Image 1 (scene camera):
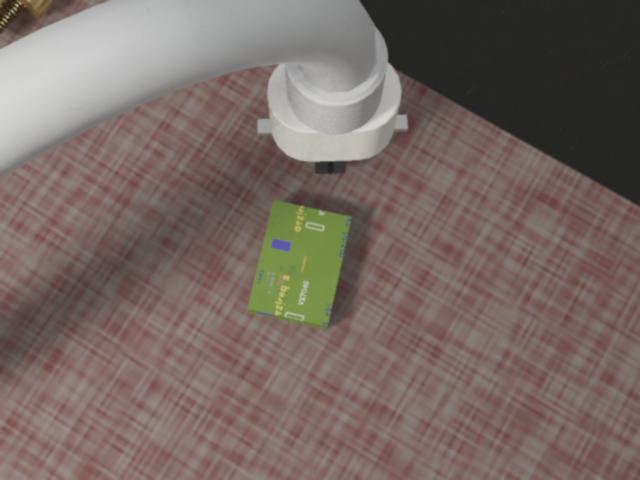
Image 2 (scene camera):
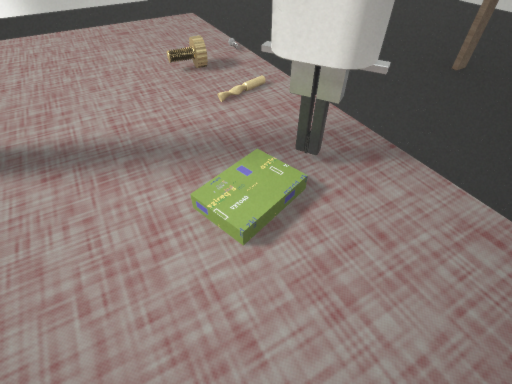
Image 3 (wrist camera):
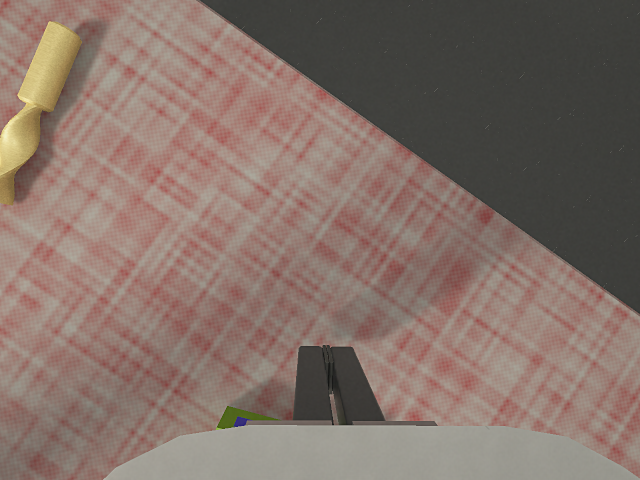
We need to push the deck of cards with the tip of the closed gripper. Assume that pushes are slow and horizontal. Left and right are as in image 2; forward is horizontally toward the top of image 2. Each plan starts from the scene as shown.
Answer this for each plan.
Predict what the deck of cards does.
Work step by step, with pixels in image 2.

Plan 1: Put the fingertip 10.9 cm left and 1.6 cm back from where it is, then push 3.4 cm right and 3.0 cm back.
Center of mass: (251, 191)
Path: (204, 159) to (235, 179)
The line of the push goes through the center of mass.
That leaves almost no lever to turn it.
Answer: It slides along with almost no turn.

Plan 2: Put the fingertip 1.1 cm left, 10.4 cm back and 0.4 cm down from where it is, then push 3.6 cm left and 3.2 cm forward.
Center of mass: (251, 191)
Path: (309, 229) to (265, 201)
Looking along the push, its line passes 0.1 cm left of the center of mass.
That leaves almost no lever to turn it.
Answer: It slides along with almost no turn.

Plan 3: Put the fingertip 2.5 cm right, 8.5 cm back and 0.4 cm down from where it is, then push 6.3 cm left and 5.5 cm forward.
Center of mass: (251, 191)
Path: (347, 212) to (273, 171)
Looking along the push, its line passes 3.7 cm right of the center of mass.
Pushing on the right turns it counterclockwise.
Answer: It slides, and turns counterclockwise by about 40° (seen from above).
